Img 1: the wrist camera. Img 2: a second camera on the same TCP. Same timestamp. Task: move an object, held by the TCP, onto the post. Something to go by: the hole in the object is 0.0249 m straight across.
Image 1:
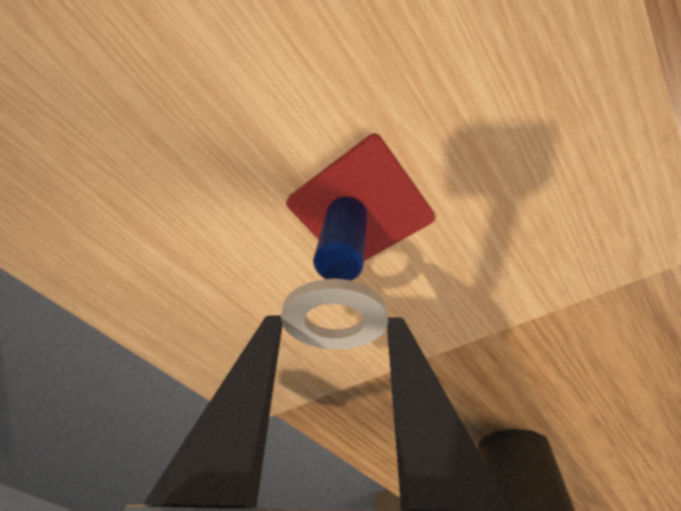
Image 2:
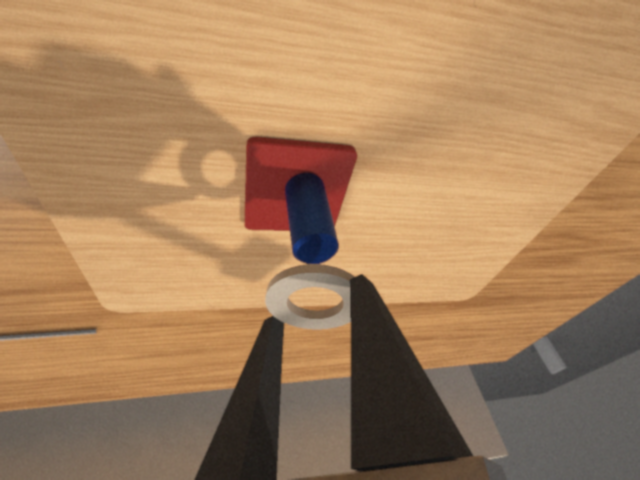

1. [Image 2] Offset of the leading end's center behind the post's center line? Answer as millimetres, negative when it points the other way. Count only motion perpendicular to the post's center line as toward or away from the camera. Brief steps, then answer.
Image 2: leading end at (315, 295), post at (316, 252)
Image 1: leading end at (334, 312), post at (337, 266)
Let g be the gap along the axis, d the offset away from image 2's camera, and s the offset to the right in image 2
s ≈ -3.9 mm
In image 2 it looks 18.6 mm out along the axis: 0.79 g + 0.62 d + 0.01 s = 18.6
In image 1 it looks 19.1 mm out along the axis: 0.62 g - 0.7 d - 0.35 s = 19.1
Solving: g = 25.6 mm, d = -2.6 mm
=> -2.6
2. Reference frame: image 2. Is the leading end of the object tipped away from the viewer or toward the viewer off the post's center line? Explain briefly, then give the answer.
Leading end at (315, 295)
10 mm back along its center line: (314, 314)
If it were straight, that would be at (318, 315)
The difference has a component of 0.9 px toward the viewer
At about 1.11 px/mm, that's 0.9 / 1.11 = 0.8 mm
Its tail end leans asin(0.8 / 10) = 5° that way, so its leading end points away from the viewer
=> Away
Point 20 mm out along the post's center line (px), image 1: (332, 295)
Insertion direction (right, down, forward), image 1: [0.10, -0.58, 0.80]
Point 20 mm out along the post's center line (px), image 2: (322, 285)
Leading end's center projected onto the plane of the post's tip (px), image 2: (308, 250)
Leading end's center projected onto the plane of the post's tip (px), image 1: (341, 273)
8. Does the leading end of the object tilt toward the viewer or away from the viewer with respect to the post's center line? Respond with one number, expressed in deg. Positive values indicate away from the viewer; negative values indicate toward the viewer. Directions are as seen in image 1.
-9
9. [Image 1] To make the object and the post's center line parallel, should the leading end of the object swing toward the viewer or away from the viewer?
Away
